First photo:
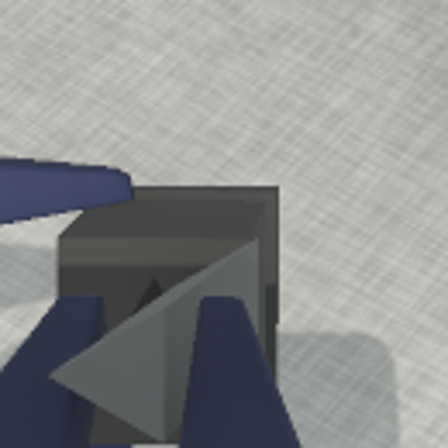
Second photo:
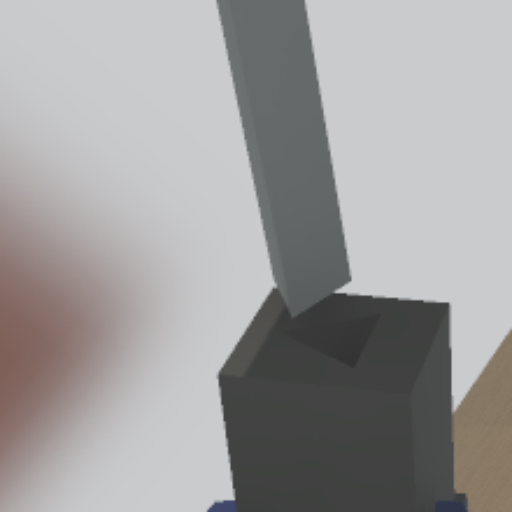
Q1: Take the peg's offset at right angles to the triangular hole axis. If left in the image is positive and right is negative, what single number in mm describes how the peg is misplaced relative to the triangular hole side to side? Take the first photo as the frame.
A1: -8.8 mm
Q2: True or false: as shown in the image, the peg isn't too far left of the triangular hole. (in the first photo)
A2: True
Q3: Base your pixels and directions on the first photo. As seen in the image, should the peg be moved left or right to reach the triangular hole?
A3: Left
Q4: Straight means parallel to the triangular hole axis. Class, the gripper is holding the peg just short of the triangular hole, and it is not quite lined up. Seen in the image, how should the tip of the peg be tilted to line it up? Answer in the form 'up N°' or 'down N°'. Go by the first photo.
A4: up 4°
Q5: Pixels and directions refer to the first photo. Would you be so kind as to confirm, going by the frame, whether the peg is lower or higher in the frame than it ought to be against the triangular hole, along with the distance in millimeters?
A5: Higher, 6.6 mm
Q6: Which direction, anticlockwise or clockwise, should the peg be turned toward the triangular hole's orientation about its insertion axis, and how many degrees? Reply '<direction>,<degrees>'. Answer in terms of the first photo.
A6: anticlockwise,29
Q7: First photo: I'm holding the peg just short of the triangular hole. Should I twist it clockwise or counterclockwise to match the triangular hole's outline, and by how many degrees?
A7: Counterclockwise, 29 degrees.
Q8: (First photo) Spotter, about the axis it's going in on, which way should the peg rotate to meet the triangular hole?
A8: Counterclockwise
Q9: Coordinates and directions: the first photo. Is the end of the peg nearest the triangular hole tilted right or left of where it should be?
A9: right
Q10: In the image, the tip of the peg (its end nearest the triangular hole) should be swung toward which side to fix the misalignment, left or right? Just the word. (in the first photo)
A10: left
